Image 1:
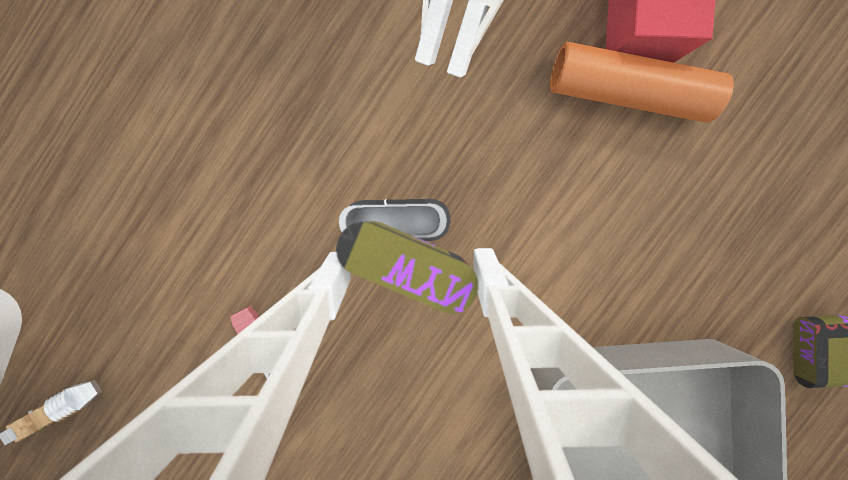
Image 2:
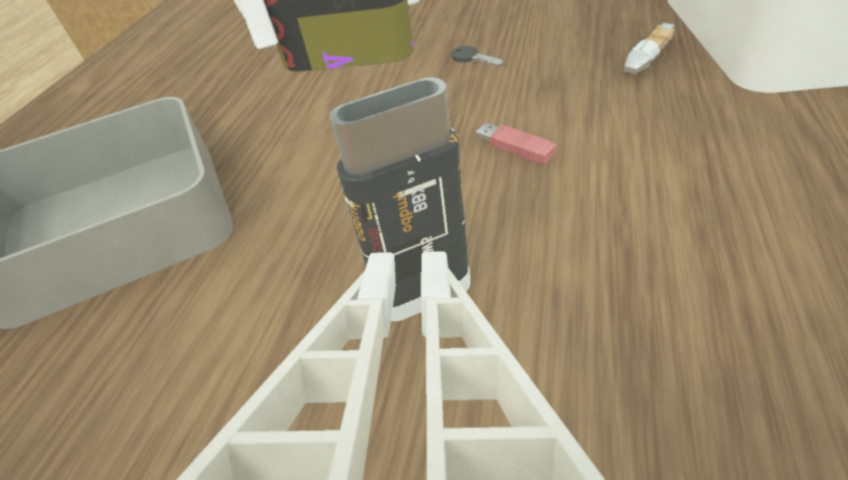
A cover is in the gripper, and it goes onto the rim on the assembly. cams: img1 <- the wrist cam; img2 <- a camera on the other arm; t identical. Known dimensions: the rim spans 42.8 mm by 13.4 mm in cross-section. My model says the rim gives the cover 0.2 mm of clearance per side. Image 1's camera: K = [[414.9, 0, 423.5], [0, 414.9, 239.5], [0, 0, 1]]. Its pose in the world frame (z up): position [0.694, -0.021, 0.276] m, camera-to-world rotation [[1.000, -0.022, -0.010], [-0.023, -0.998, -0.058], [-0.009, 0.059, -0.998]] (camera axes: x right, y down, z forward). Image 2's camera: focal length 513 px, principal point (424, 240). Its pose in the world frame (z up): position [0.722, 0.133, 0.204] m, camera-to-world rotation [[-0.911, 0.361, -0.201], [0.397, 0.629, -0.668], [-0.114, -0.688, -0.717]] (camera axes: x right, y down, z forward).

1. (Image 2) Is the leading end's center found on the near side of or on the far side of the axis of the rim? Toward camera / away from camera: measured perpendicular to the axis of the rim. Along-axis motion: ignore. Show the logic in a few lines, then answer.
Leading end at (348, 55), rim at (388, 100)
Gap along the axis ≈ 12.9 mm
Pushed straight on, it lands at (356, 89)
Its miss has a component of 17.0 px to the far side
Scale that way ≈ 1.42 px/mm
Offset = 17.0 / 1.42 = 12.0 mm
Answer: Far side

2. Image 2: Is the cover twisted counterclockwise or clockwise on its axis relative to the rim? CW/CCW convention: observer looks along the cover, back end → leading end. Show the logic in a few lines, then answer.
Across its leading end, its midline runs from (284, 62) to (413, 48)
Matched to the rim, that would run from (284, 75) to (408, 37)
So it's rolled about 24° clockwise
Answer: Clockwise

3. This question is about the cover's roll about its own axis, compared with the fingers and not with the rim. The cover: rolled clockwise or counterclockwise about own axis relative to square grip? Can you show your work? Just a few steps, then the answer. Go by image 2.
Across its leading end, its midline runs from (284, 62) to (413, 48)
Square in the fingers, that would run from (284, 75) to (408, 37)
So it's rolled about 24° clockwise
Answer: Clockwise
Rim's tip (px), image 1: (392, 221)
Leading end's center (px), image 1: (410, 259)
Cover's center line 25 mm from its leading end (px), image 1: (407, 267)
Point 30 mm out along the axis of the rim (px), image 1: (384, 222)
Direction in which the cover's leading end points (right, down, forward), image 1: [0.01, -0.06, 1.00]
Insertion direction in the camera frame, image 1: [0.01, -0.06, 1.00]
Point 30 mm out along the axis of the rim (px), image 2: (372, 14)
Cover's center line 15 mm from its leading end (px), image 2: (338, 12)
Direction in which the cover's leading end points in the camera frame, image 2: [0.11, 0.69, 0.72]
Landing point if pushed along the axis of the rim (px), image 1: (412, 255)
